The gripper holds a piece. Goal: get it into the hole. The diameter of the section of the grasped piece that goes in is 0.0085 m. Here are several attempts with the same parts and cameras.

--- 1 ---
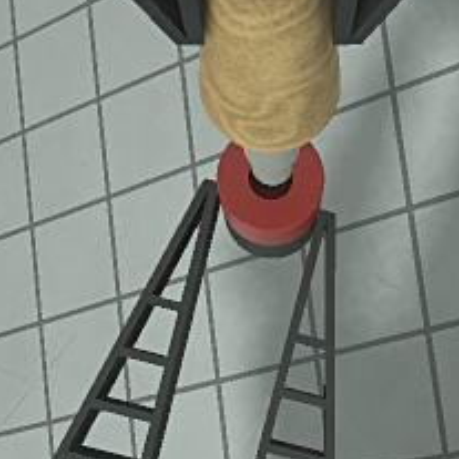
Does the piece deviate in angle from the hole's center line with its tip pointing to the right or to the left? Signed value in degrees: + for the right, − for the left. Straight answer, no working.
0
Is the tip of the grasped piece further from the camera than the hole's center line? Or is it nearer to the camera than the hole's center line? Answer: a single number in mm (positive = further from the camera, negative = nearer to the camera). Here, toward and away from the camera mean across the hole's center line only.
0
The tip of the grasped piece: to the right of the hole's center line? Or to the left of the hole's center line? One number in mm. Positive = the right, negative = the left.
0
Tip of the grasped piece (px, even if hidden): x=272, y=164
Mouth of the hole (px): x=270, y=177
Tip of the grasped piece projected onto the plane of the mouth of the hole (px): x=272, y=178
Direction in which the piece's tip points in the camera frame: [-0.05, 0.01, 1.00]

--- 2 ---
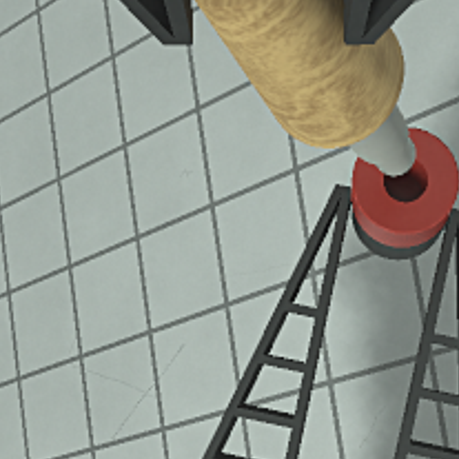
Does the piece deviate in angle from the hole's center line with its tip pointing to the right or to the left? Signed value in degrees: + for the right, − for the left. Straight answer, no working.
14
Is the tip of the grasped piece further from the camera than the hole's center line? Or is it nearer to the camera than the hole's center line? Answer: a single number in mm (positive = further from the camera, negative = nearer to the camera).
1
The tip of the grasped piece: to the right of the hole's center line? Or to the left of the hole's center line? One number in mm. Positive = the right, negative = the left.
-3
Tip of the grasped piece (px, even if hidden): x=395, y=155
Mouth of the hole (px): x=405, y=180
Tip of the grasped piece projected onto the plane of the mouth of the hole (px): x=392, y=173
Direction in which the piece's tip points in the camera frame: [0.28, 0.00, 0.96]

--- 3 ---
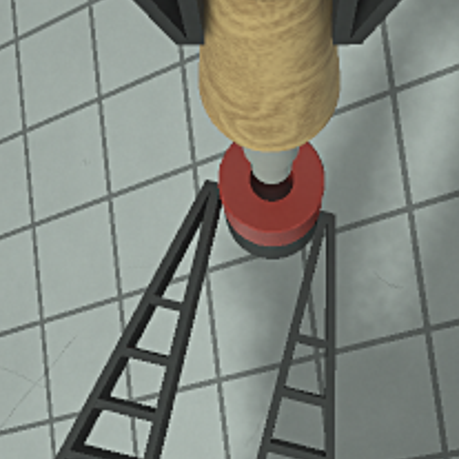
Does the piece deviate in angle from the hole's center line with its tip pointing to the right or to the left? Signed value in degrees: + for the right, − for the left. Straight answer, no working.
0
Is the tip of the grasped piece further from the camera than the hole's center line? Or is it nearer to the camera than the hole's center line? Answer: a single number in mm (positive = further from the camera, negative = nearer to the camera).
0
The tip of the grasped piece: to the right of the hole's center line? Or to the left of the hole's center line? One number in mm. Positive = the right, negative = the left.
0
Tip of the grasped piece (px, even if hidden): x=271, y=163
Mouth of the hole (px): x=271, y=179
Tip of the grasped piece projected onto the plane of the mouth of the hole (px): x=271, y=179
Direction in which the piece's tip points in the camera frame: [-0.05, 0.01, 1.00]

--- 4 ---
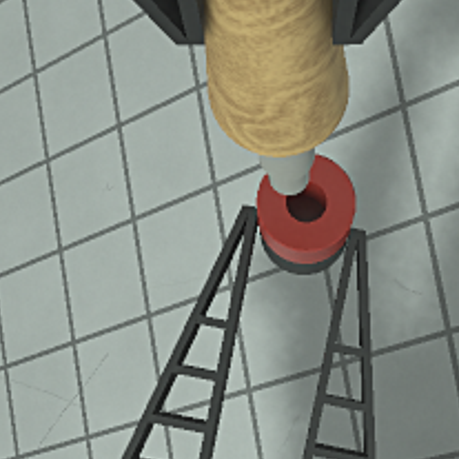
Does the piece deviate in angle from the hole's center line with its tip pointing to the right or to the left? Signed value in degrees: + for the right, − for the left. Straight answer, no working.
2
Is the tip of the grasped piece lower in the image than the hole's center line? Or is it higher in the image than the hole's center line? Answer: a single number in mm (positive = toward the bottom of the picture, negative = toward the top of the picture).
1
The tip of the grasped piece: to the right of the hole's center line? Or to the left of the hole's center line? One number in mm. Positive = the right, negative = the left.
-4
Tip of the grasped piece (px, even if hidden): x=289, y=175
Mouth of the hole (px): x=306, y=201
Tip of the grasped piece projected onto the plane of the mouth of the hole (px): x=288, y=207
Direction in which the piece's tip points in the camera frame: [0.00, 0.04, 1.00]

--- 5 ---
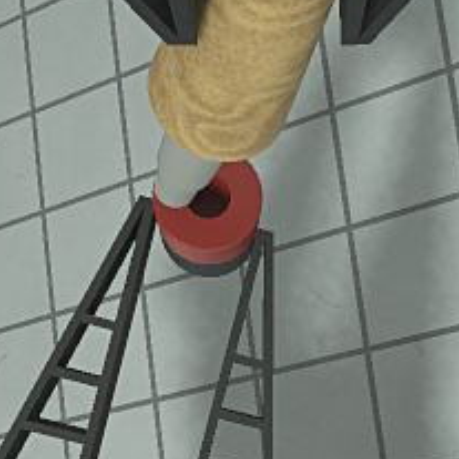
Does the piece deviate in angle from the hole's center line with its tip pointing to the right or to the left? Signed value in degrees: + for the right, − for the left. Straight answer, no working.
-12
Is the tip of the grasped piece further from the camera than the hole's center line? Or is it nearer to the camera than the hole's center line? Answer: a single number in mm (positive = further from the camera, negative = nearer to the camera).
-1
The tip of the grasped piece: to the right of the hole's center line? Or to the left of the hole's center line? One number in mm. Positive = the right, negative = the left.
-7
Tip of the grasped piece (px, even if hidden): x=174, y=187
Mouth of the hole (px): x=207, y=195
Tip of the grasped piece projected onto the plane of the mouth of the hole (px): x=176, y=200
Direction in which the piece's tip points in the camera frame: [-0.30, 0.09, 0.95]
